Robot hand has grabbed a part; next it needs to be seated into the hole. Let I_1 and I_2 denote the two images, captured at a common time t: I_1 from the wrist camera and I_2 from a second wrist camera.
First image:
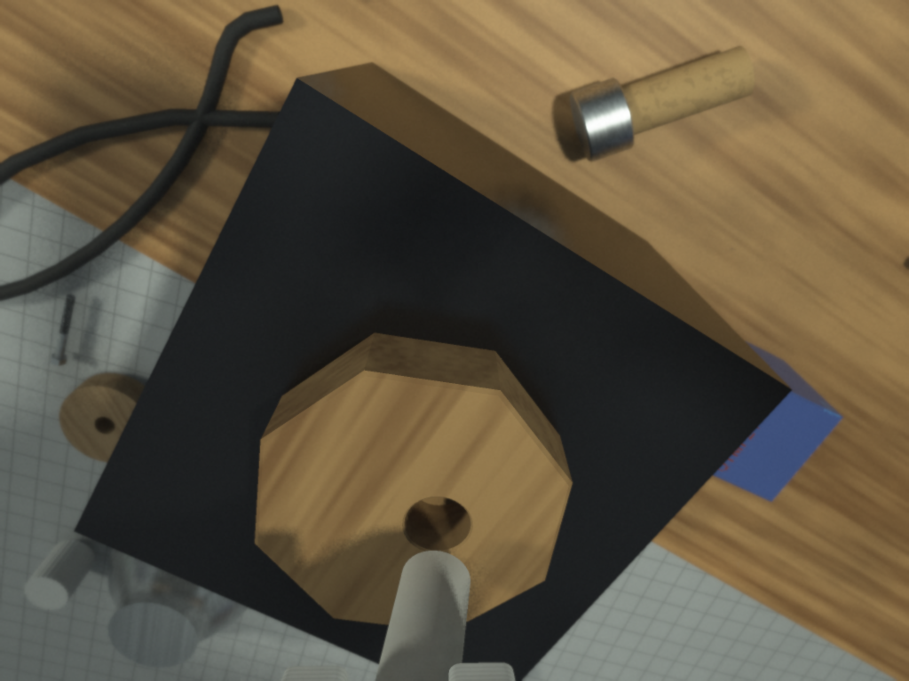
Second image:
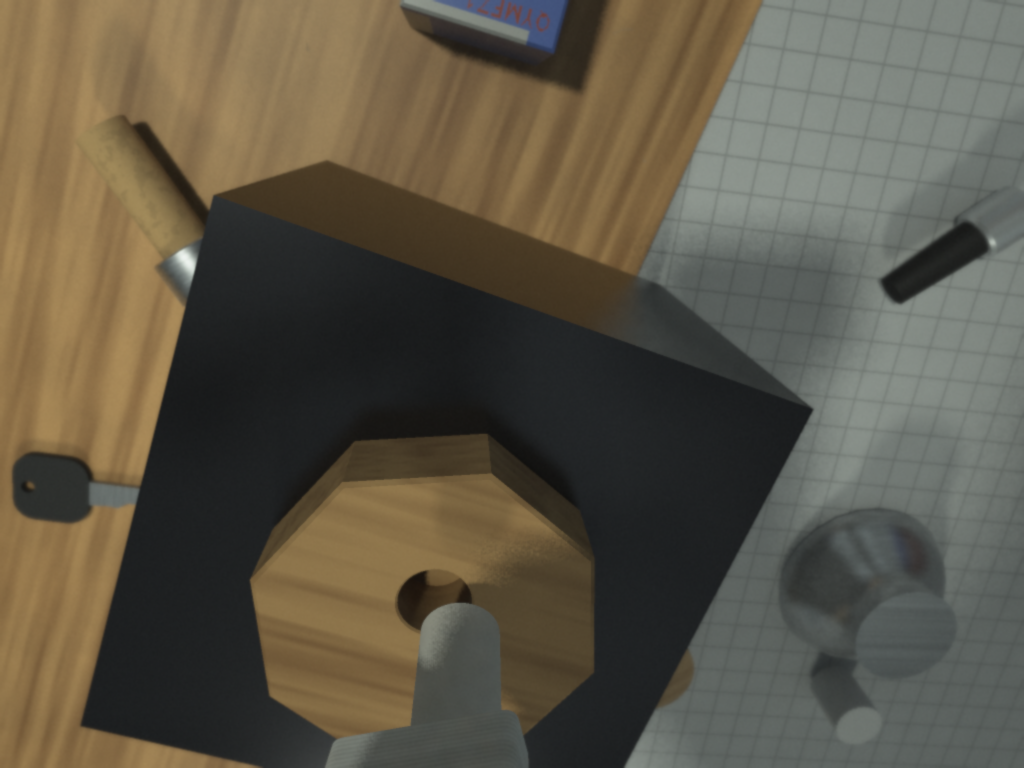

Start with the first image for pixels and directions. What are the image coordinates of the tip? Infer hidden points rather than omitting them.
(435, 579)
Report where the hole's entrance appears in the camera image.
(437, 525)
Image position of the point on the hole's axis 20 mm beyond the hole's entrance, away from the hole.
(434, 610)
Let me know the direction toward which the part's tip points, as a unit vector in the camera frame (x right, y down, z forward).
[0.09, -0.35, 0.93]
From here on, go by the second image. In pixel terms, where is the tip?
(460, 633)
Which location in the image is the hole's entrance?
(434, 603)
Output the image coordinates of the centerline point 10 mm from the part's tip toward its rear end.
(457, 685)
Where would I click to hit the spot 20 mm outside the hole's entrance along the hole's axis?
(430, 690)
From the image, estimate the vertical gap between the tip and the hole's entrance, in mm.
9.0 mm
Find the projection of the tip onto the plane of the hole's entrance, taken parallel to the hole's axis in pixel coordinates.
(460, 598)
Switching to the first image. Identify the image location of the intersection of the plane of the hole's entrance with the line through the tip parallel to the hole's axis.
(437, 543)
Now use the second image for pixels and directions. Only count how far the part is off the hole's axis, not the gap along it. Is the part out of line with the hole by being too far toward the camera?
Yes
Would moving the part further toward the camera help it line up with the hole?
No
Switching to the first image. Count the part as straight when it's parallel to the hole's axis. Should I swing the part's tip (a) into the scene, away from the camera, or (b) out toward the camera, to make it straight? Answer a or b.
b
